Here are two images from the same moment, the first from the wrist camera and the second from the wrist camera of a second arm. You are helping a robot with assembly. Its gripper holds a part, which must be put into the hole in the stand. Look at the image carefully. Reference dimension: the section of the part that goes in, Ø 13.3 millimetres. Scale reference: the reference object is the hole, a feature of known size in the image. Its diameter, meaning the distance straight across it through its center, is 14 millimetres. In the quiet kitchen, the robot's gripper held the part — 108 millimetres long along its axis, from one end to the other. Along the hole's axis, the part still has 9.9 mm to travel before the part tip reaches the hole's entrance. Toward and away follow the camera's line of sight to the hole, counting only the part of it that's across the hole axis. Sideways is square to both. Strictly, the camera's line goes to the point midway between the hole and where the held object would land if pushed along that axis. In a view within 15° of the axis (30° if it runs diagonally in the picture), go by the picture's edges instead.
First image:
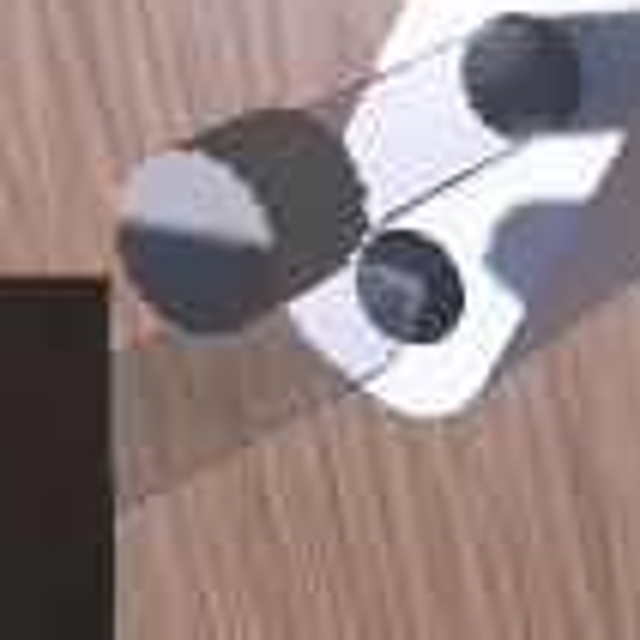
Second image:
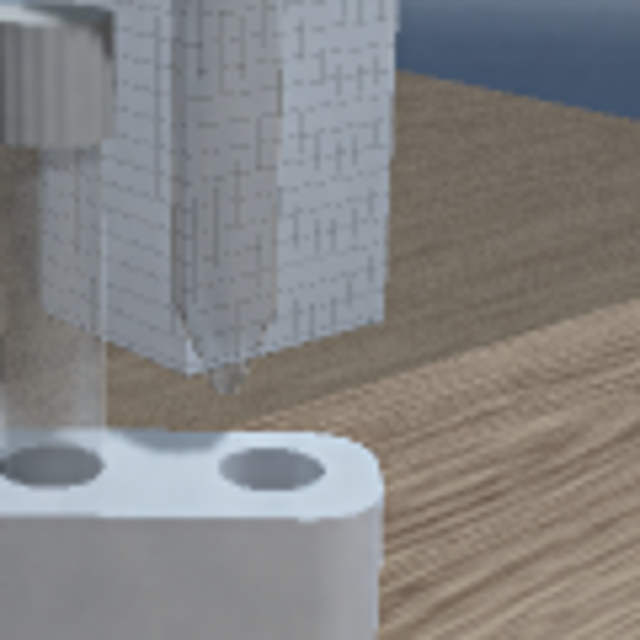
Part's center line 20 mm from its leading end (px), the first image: (301, 341)

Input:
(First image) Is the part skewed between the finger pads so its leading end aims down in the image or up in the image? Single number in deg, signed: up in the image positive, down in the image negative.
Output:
-3
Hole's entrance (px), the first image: (409, 287)
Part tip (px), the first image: (408, 289)
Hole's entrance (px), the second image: (271, 468)
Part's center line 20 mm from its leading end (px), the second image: (226, 245)

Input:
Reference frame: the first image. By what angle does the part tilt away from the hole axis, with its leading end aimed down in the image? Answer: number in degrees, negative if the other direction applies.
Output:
3
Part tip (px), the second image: (226, 389)
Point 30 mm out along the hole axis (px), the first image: (260, 377)
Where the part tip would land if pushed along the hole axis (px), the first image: (453, 261)
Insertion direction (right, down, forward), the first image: [0.60, -0.29, 0.75]

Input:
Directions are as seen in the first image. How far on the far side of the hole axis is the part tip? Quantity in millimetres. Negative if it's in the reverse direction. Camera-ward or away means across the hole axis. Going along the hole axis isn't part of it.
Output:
-6.8

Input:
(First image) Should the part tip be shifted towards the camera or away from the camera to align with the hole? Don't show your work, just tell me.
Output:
Away
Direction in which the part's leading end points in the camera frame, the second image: [0.00, 0.95, 0.31]
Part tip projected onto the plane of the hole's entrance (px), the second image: (224, 458)

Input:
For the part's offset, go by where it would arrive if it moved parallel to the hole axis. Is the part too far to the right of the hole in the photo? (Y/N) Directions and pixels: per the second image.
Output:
N

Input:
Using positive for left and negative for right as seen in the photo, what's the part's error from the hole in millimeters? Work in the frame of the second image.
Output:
+6.1 mm
